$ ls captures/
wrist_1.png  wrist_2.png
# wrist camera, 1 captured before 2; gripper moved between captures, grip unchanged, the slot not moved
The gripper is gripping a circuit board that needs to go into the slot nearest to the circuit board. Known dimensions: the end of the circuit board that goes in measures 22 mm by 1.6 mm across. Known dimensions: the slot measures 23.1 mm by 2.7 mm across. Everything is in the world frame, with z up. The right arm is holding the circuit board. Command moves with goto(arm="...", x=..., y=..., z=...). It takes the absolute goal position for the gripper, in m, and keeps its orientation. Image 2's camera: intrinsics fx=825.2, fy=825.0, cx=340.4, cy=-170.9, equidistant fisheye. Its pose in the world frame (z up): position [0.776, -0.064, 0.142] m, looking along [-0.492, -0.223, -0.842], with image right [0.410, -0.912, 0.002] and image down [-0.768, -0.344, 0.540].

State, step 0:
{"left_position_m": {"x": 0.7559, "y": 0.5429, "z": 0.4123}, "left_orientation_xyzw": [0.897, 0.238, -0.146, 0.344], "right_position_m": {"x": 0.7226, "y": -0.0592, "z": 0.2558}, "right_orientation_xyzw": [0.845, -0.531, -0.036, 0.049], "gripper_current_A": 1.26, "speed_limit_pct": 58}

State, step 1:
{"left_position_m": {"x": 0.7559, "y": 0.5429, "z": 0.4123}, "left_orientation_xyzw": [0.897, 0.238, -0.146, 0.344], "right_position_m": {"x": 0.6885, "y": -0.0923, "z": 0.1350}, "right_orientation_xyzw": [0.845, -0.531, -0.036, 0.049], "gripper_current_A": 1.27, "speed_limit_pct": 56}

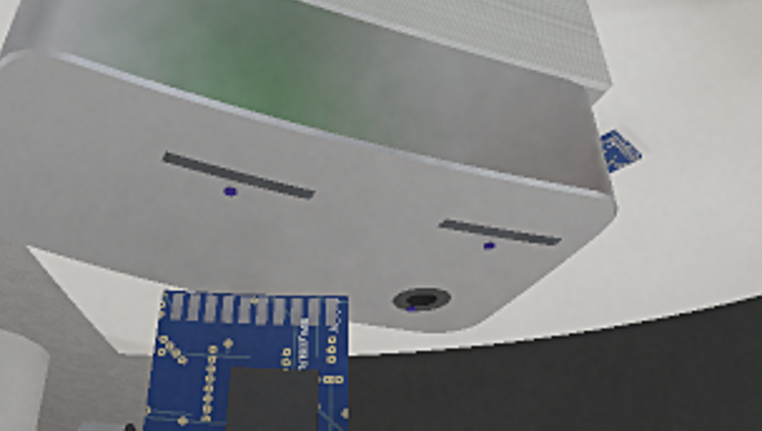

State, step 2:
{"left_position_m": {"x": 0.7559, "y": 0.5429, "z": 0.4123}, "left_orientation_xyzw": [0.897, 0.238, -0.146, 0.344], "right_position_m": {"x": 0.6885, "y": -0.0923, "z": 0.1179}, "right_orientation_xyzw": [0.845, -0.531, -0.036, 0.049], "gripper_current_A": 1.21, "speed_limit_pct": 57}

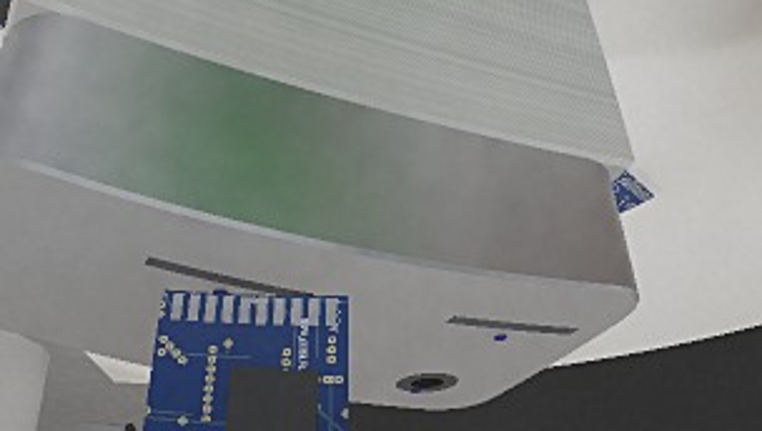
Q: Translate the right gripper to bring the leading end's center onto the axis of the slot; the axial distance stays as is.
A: goto(arm="right", x=0.6776, y=-0.0922, z=0.1179)
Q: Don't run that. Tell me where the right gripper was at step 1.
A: {"x": 0.6885, "y": -0.0923, "z": 0.1350}
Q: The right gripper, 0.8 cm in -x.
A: goto(arm="right", x=0.6805, y=-0.0923, z=0.1179)
